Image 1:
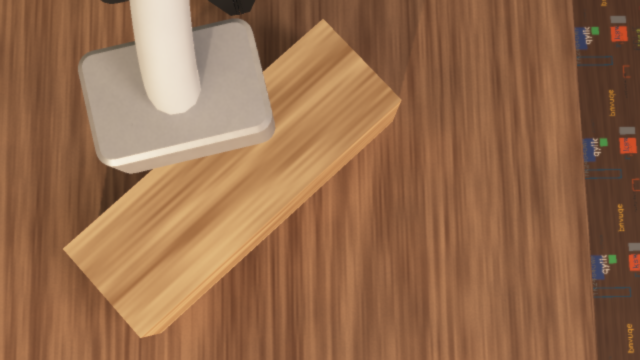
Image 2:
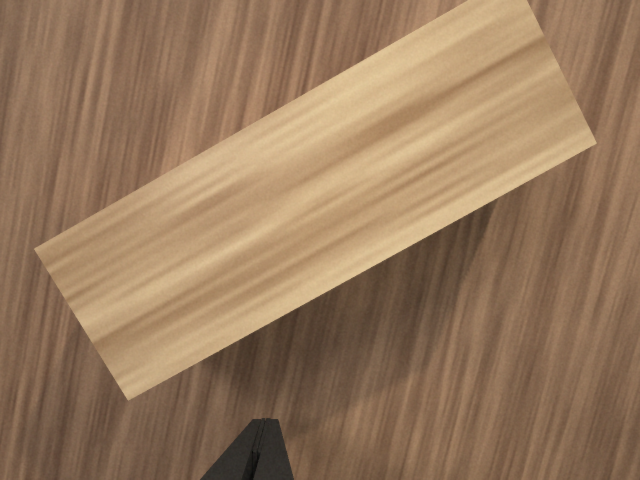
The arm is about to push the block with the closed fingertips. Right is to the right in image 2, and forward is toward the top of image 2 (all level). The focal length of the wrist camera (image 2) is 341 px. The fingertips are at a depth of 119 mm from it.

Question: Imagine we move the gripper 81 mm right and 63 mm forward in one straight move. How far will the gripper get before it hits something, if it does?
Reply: All the way
